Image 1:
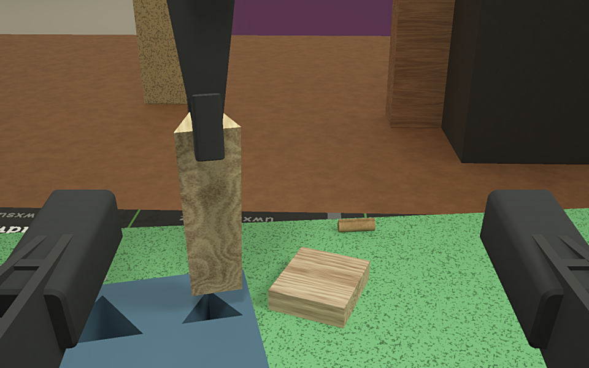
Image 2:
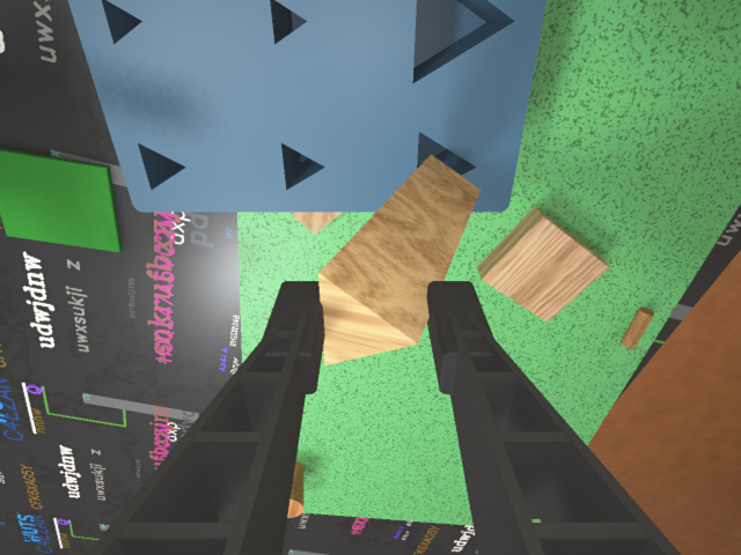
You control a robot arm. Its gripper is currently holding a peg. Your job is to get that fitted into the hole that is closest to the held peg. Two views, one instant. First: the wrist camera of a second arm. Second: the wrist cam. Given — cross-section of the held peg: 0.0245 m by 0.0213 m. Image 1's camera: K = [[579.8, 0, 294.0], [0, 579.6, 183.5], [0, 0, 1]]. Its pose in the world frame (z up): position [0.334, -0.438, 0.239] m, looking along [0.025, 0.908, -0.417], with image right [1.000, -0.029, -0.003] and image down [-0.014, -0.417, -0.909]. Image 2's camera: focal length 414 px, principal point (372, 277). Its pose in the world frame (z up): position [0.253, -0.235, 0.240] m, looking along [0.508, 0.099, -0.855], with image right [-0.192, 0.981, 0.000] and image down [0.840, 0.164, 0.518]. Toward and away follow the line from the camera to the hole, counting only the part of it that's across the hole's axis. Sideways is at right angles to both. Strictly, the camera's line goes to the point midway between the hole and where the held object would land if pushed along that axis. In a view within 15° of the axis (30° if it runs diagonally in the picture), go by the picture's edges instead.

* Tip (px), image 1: (215, 280)
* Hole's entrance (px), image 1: (211, 308)
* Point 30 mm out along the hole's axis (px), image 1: (207, 258)
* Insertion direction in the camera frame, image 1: [0.00, 0.91, 0.42]
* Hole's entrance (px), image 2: (436, 167)
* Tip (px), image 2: (445, 185)
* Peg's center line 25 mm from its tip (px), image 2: (432, 206)
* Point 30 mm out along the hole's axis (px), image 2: (447, 190)
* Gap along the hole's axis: 15.2 mm
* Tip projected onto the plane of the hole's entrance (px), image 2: (440, 174)
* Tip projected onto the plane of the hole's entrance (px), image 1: (217, 305)
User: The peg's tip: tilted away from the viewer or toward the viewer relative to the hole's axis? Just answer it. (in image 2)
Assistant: Away
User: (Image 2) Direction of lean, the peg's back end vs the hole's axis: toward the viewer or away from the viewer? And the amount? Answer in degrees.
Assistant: 10° toward
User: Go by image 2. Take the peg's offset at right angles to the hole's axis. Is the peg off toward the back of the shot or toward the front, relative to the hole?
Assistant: Toward the back
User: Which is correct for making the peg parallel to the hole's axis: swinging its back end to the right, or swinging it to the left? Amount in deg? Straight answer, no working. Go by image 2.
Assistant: 17° right
